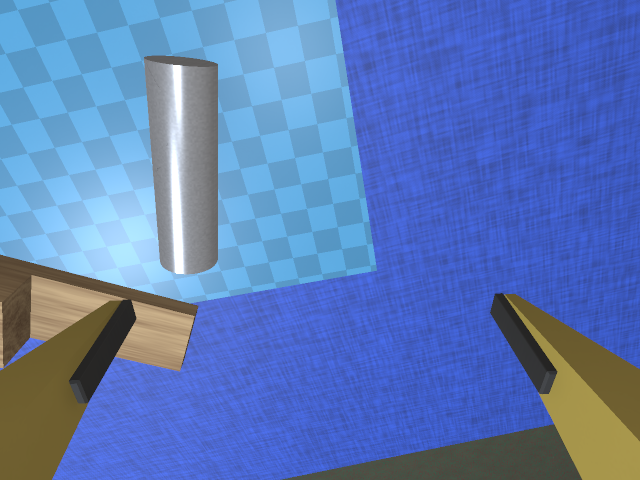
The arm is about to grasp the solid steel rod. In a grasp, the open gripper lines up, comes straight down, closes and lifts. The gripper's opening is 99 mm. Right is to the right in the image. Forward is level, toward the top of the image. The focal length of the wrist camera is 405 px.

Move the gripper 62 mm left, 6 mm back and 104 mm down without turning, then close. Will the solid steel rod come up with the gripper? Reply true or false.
true

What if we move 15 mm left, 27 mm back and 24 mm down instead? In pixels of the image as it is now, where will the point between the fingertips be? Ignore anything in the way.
[273, 323]

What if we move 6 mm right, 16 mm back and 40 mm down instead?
[330, 274]

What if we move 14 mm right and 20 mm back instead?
[362, 358]
